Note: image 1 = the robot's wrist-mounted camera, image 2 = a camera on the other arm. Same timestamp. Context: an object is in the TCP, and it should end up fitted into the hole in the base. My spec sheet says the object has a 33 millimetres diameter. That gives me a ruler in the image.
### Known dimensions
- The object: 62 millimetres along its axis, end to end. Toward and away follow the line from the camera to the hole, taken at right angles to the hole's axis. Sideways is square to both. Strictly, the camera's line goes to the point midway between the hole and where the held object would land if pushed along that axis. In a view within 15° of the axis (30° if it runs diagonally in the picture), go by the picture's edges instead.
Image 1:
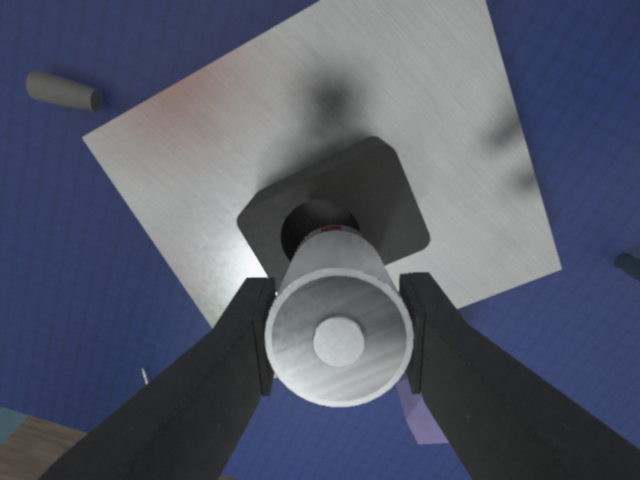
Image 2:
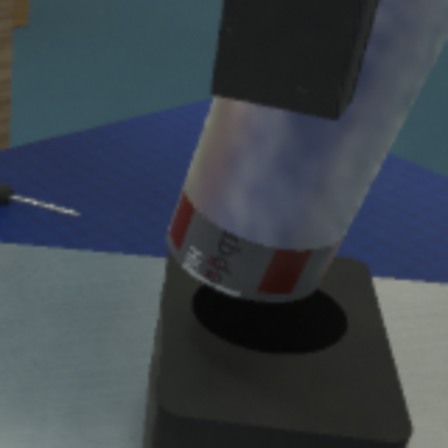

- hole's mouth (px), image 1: [320, 238]
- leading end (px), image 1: [336, 267]
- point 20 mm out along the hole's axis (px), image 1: [319, 258]
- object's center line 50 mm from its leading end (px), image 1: [338, 320]
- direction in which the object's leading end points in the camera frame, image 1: [0.03, -0.19, 0.98]
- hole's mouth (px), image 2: [268, 311]
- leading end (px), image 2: [243, 254]
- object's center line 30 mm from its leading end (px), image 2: [300, 121]
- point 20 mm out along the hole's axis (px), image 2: [288, 229]
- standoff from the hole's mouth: 14.9 mm
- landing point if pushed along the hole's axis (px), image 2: [230, 314]
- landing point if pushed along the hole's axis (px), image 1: [335, 252]

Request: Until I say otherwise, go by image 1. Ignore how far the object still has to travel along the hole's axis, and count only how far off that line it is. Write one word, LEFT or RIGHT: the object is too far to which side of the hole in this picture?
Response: RIGHT

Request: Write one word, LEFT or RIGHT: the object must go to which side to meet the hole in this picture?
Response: LEFT

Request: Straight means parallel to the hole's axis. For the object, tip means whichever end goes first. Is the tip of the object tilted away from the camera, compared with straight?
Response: Yes

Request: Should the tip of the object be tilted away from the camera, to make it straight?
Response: No

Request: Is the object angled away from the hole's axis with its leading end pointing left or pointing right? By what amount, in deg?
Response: right, 1°

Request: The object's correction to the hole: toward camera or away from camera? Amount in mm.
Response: Toward camera, 6.1 mm.

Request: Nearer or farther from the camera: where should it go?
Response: nearer
